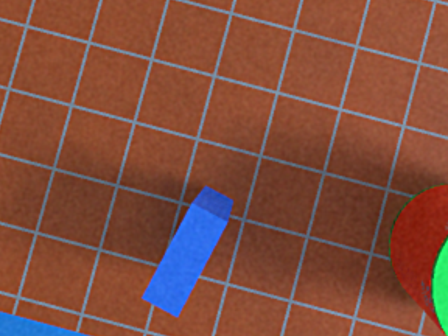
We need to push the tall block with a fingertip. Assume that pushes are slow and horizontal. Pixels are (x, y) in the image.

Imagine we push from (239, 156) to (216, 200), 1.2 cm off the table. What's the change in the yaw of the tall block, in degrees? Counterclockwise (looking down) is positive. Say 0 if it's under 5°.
0
